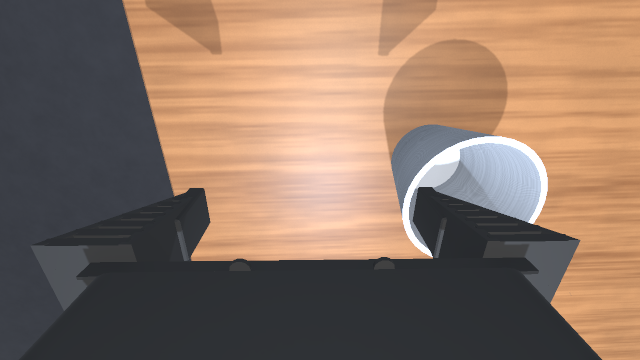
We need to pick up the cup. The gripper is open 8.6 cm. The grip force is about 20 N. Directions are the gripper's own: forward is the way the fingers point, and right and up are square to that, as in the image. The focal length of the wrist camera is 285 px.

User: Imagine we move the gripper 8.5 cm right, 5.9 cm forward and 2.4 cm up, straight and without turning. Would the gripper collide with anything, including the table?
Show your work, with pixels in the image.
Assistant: Path of the gripper's tip: (312, 205) to (460, 117)
Height above the table: 10.4 cm to 4.5 cm
After 5.8 cm, a finger hits the cup at (498, 143).
Answer: Yes

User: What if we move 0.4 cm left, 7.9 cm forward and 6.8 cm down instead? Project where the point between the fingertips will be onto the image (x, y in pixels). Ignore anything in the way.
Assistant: (306, 230)

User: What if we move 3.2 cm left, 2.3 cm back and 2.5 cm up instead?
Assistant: (206, 172)
